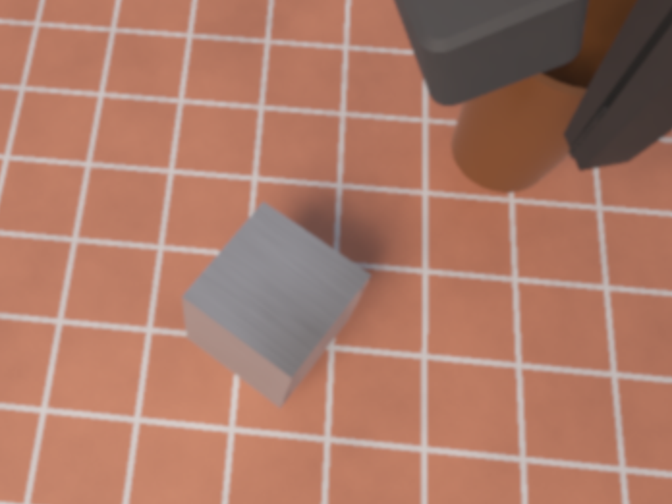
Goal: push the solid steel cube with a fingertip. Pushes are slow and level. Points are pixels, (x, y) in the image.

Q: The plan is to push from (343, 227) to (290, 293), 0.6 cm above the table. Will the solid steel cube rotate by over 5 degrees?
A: No.
